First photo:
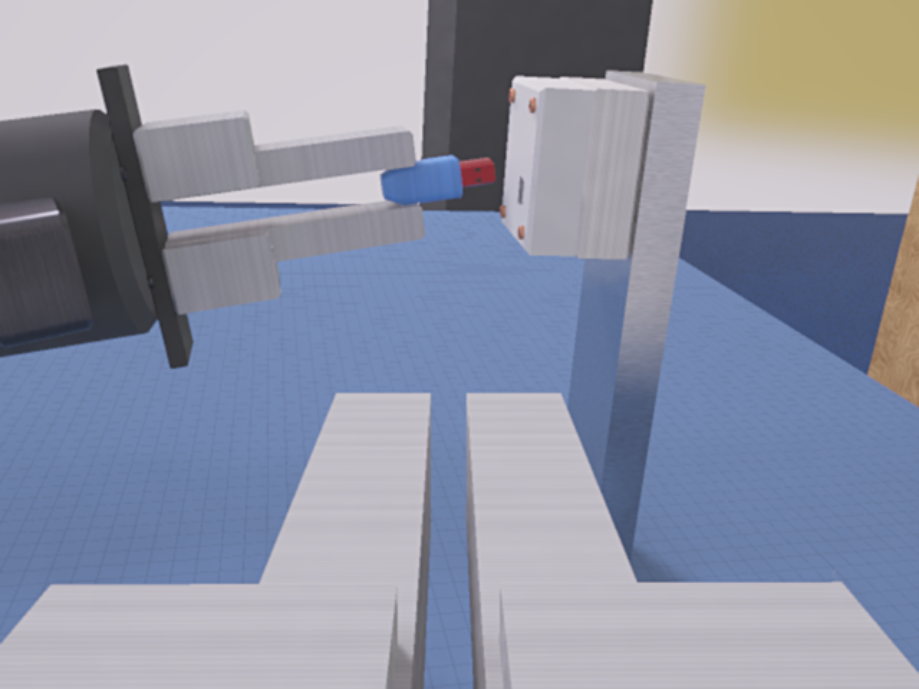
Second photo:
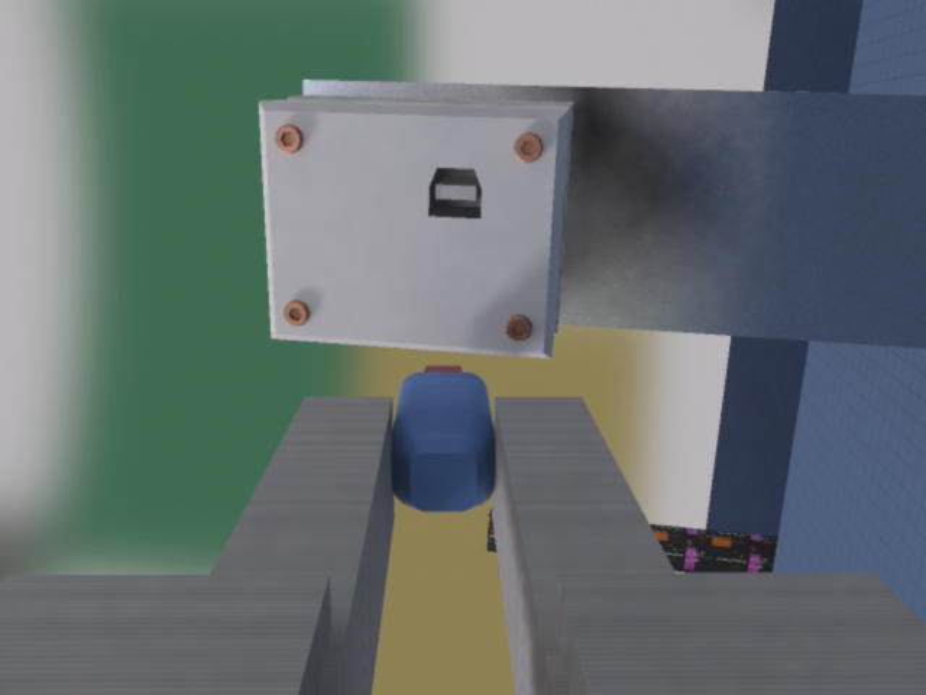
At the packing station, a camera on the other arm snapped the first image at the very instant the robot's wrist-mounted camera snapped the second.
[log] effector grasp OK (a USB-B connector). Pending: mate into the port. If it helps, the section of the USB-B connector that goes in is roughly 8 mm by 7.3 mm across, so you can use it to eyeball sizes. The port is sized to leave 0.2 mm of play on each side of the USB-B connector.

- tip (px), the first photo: [492, 171]
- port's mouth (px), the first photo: [521, 191]
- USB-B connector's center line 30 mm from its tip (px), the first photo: [405, 183]
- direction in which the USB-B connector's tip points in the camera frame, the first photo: [0.97, -0.17, 0.16]
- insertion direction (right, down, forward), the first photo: [0.99, 0.00, 0.16]
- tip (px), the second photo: [443, 386]
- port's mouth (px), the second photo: [455, 193]
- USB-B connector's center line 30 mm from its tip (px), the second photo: [443, 457]
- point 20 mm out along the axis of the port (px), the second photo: [432, 212]
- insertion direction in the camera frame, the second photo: [0.15, -0.32, 0.94]
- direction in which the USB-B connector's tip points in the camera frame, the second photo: [-0.01, -0.26, 0.97]
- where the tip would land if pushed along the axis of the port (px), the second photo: [446, 379]
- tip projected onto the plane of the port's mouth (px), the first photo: [501, 171]

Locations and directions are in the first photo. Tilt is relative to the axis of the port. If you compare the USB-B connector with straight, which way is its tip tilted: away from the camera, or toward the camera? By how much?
Away from the camera, 2.1 degrees

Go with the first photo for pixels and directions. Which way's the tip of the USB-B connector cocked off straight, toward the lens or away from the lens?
Away

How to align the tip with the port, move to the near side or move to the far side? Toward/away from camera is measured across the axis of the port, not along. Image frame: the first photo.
near side

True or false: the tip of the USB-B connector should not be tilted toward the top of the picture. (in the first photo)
True

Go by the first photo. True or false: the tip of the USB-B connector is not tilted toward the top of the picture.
False

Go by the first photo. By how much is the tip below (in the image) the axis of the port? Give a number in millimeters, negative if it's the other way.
-6.2

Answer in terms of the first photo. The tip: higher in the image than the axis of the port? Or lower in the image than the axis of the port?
higher
